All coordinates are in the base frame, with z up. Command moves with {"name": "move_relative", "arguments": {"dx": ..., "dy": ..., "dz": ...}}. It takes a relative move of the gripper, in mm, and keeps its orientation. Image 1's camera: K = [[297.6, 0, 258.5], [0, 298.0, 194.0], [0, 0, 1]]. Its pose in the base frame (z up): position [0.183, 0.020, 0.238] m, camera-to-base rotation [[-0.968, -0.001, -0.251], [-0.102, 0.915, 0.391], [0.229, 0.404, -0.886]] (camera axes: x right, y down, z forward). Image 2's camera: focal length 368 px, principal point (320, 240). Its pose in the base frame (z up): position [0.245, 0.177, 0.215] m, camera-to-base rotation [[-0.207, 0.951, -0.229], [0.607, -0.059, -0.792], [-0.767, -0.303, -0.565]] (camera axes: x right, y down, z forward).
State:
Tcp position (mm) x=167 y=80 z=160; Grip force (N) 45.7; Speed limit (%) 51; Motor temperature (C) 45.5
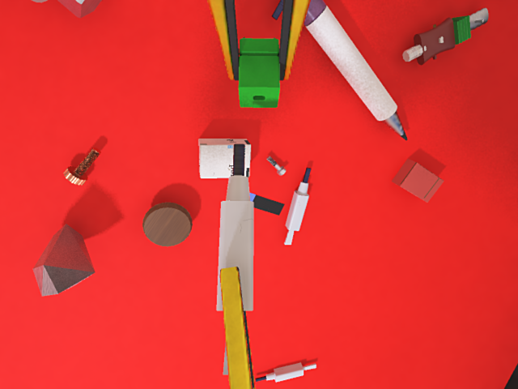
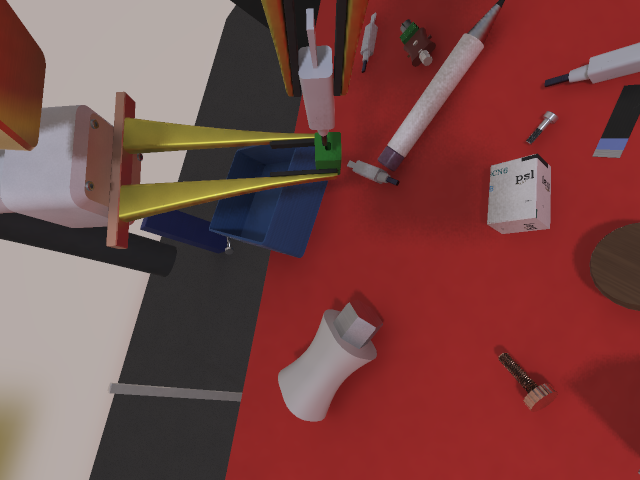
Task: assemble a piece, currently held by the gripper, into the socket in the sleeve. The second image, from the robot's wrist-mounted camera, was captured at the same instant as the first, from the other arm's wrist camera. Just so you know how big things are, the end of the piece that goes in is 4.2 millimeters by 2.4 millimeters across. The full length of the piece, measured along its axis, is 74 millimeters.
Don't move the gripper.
{"name": "move_relative", "arguments": {"dx": 0, "dy": 0, "dz": 0}}
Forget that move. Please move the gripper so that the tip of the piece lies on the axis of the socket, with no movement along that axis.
{"name": "move_relative", "arguments": {"dx": -7, "dy": 0, "dz": 0}}
